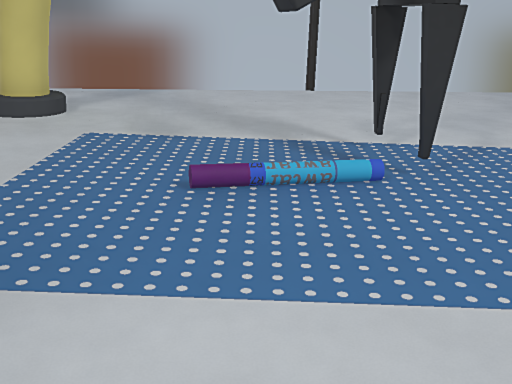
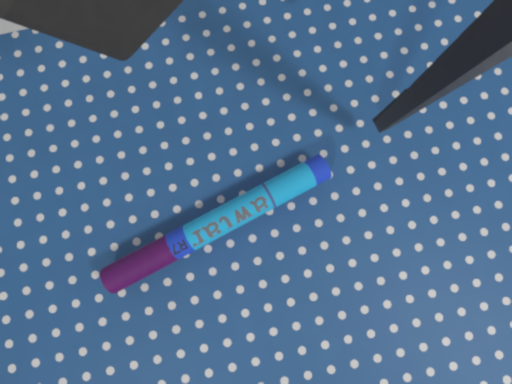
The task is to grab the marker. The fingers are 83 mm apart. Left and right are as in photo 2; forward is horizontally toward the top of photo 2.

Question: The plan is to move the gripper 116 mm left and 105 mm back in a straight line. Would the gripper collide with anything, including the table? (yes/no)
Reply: yes
